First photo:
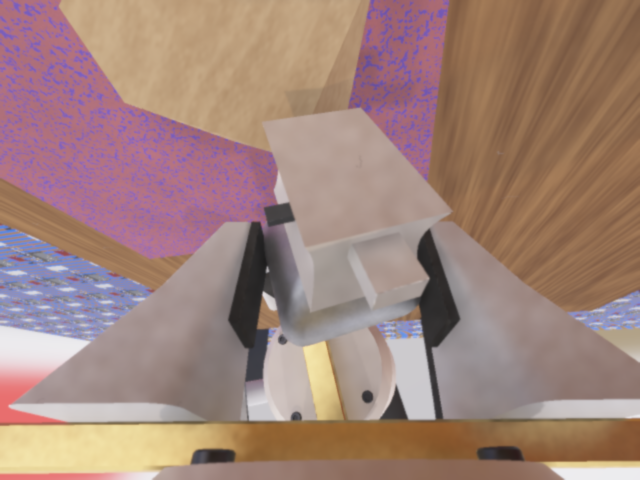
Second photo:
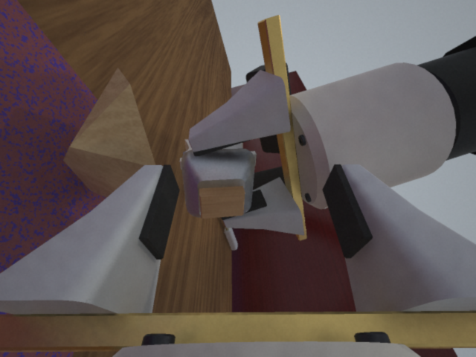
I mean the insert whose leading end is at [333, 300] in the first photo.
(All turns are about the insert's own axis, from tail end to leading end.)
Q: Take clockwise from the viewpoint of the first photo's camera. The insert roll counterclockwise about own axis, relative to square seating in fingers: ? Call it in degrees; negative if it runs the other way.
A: 17

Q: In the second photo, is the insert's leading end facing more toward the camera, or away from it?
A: toward

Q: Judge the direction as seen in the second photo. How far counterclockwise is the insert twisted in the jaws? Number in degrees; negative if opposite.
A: -17

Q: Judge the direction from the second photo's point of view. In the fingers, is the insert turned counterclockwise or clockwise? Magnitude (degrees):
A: clockwise, 17°

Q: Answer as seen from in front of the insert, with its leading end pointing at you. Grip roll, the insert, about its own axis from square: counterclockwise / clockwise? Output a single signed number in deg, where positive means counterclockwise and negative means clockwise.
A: -17
